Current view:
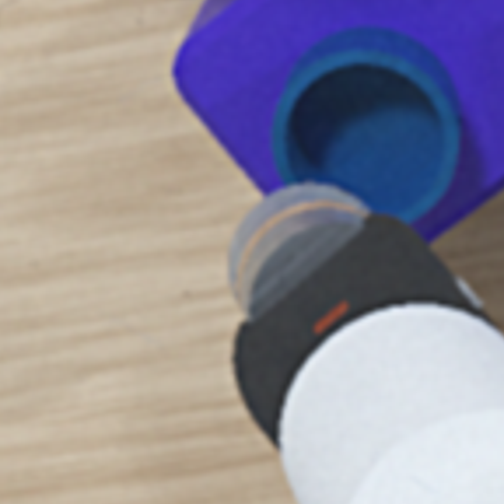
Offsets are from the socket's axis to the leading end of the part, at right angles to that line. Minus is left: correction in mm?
2.9 mm
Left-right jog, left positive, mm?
-2.9 mm
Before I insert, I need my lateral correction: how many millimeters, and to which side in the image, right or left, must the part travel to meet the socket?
2.9 mm, right
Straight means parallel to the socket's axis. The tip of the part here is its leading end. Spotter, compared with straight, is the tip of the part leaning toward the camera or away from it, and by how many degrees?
Away from the camera, 6°
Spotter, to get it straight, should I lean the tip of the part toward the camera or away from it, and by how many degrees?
Toward the camera, 6°
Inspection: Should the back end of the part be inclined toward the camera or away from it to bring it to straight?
The back end should be inclined 6° away from the camera.
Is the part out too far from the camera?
Yes
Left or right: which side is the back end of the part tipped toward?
Right
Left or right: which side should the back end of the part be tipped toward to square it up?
Left
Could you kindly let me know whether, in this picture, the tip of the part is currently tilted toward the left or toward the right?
The tip is tilted toward the left.
